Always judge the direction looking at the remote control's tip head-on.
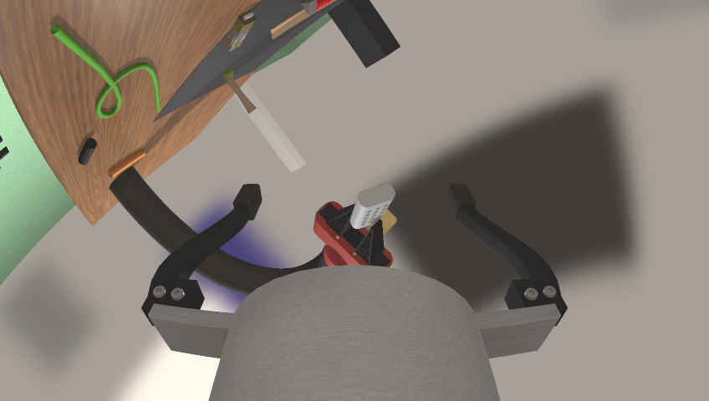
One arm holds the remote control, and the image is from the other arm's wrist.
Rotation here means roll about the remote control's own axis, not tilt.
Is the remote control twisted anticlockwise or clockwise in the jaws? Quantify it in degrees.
clockwise, 24°
